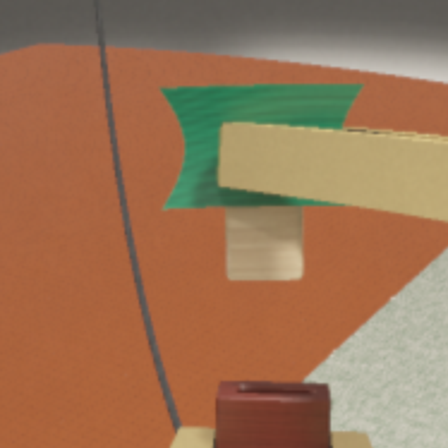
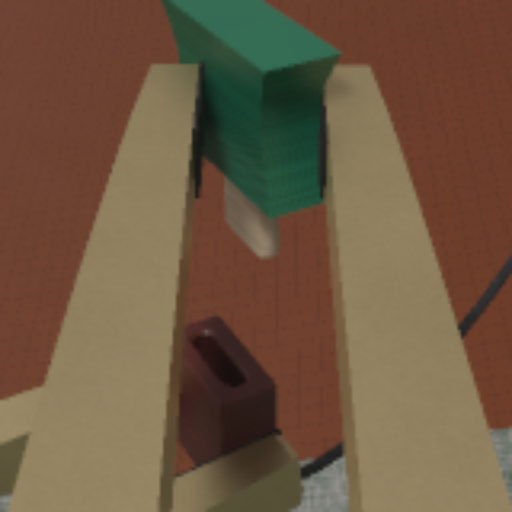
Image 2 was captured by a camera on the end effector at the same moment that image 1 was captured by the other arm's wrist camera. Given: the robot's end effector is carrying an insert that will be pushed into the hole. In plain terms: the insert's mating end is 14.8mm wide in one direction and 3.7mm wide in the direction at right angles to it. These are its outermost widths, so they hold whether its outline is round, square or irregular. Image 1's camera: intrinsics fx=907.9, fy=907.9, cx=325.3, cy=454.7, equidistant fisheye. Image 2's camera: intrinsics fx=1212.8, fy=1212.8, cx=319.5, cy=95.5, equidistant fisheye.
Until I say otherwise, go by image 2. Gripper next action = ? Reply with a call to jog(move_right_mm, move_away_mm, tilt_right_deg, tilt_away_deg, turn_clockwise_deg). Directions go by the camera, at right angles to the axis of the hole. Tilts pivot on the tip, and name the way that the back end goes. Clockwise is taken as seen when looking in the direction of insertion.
jog(-6.3, -5.7, 1, -2, -1)
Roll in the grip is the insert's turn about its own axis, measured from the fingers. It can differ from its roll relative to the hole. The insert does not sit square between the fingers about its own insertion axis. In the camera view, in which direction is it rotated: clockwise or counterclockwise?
Counterclockwise
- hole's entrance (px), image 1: (274,389)
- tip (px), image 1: (264,278)
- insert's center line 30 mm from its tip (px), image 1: (262,124)
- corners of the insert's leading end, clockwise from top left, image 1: (229,277), (300,276), (300,279), (228,280)
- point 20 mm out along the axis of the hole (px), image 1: (277,288)
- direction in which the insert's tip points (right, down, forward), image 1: [0.00, 0.92, 0.39]
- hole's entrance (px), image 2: (218,357)
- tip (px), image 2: (252,237)
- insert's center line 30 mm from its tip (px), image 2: (244,66)
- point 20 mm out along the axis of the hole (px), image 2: (213,259)
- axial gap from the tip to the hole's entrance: 20 mm
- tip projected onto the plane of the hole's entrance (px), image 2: (255,334)
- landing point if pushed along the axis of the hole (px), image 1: (262,376)
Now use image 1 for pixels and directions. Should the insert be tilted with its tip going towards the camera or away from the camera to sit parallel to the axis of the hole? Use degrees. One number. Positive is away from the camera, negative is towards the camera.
0
